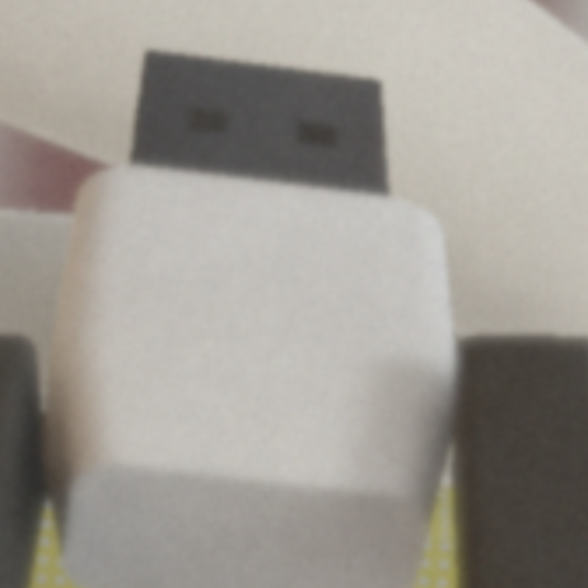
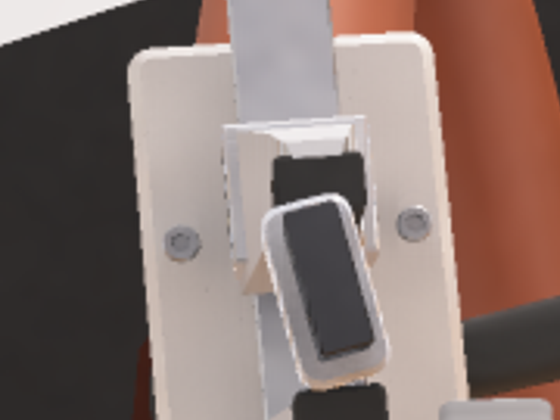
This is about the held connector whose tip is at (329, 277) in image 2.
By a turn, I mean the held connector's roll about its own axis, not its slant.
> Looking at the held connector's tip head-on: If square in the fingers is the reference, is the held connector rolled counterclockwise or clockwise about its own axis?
counterclockwise

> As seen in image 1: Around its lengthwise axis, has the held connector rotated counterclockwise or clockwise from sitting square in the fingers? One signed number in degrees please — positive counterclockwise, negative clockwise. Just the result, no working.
-10

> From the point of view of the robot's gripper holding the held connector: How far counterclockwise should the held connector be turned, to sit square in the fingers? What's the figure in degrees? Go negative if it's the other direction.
10
